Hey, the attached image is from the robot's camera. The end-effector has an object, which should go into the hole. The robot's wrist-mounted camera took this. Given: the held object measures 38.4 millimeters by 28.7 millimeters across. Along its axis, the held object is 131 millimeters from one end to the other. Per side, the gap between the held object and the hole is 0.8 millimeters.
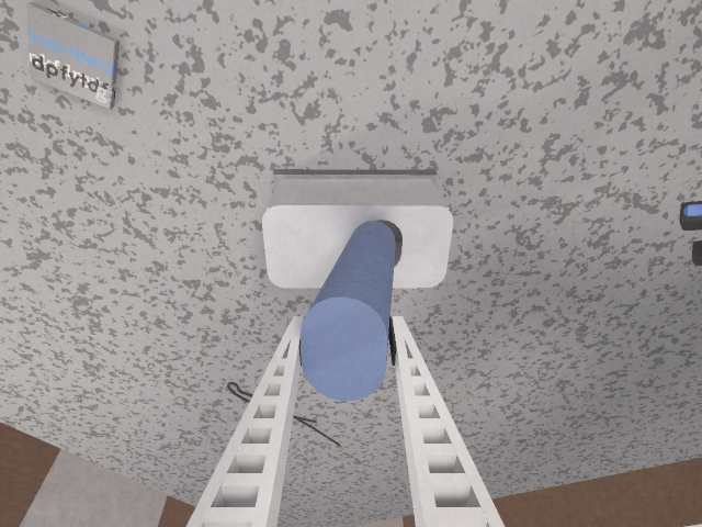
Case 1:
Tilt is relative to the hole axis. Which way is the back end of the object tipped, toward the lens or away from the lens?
Toward the lens

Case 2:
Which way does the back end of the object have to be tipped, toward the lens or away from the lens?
Away from the lens

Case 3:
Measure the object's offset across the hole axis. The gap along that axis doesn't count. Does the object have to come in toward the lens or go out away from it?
out

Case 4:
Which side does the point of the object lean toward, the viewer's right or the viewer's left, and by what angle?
The viewer's right, 6°

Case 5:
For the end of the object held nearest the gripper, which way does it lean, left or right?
left

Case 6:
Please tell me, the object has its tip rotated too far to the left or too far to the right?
Too far to the right.

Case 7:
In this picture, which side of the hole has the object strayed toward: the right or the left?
It has strayed toward the left.

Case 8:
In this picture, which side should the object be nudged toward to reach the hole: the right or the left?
It should be nudged toward the right.

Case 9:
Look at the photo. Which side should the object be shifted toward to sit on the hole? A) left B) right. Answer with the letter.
B
